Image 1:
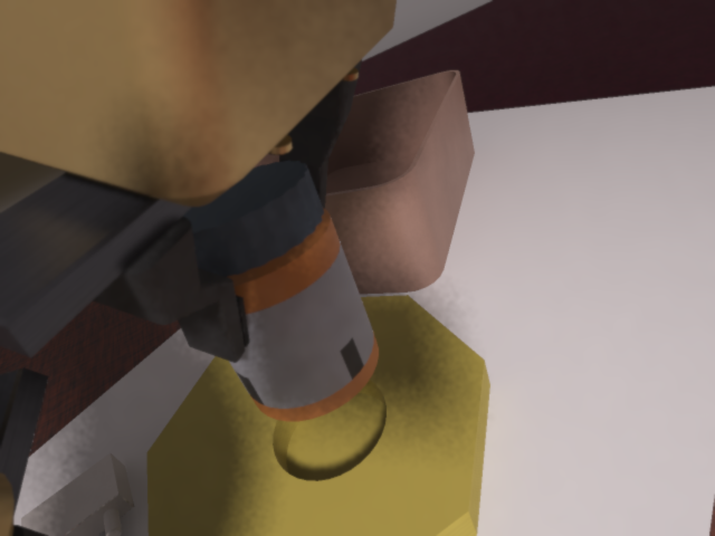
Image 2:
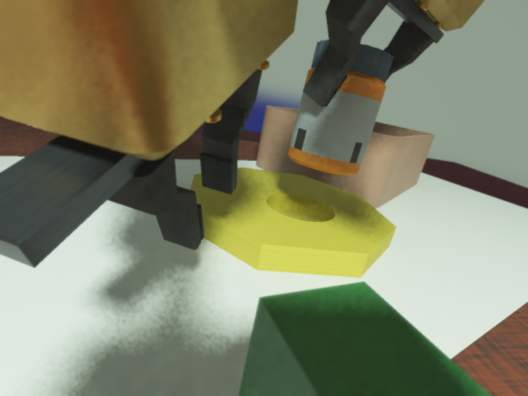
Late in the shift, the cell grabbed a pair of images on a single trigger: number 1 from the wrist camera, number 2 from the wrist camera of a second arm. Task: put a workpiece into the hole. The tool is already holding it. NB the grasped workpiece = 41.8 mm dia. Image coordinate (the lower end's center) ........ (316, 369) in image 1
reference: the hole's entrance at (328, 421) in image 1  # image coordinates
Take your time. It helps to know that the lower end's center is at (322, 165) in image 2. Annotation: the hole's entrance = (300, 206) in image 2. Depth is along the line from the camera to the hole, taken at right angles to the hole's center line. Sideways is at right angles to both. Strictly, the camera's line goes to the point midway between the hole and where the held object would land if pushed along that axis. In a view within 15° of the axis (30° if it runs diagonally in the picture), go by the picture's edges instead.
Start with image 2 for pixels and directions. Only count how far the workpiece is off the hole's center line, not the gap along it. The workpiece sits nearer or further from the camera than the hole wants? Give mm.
Nearer, 4 mm.
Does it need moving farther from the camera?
Yes.
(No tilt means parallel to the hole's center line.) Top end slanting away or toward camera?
away
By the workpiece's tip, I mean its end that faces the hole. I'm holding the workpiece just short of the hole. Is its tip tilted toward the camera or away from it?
Toward the camera.
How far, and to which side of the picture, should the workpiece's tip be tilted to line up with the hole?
2° to the right
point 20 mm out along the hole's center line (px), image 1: (307, 385)
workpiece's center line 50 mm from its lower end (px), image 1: (251, 234)
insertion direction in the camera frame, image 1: [0.32, 0.79, 0.52]
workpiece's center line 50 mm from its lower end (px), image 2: (347, 74)
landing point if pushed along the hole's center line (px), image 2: (310, 211)
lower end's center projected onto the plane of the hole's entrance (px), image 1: (346, 424)
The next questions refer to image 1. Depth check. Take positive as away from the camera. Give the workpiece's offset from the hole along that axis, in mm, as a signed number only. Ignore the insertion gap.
-6
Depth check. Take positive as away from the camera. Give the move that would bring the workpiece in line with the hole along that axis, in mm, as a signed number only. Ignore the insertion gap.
+6
